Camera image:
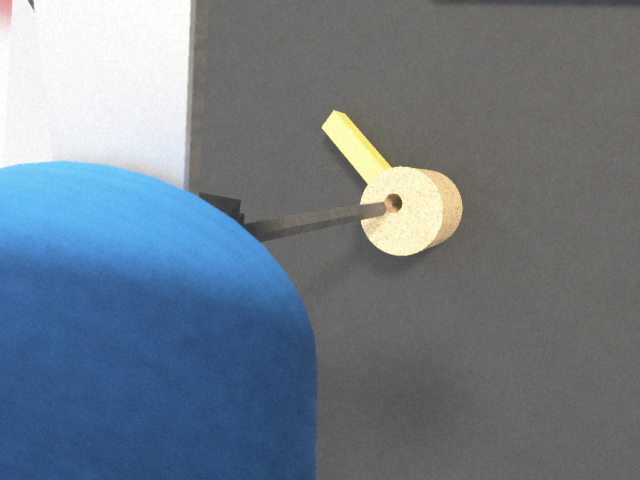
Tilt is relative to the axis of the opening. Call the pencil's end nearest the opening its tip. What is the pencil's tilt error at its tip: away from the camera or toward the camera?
The tip is off by 4° toward the camera.

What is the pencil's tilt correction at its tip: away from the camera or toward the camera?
The tip needs 4° away from the camera.

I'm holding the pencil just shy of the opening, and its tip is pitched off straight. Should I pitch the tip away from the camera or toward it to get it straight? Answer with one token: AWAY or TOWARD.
AWAY

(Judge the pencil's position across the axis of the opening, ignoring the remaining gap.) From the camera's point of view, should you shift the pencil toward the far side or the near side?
The far side

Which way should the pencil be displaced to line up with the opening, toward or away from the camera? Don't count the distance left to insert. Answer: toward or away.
away

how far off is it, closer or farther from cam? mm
closer, 1.1 mm

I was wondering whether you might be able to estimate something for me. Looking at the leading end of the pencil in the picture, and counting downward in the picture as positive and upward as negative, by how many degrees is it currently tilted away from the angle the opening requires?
-3°

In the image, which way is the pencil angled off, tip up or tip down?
Tip up

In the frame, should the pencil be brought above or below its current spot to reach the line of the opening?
Above

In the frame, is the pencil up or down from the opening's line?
It's down from the line in the frame.

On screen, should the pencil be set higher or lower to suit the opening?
higher
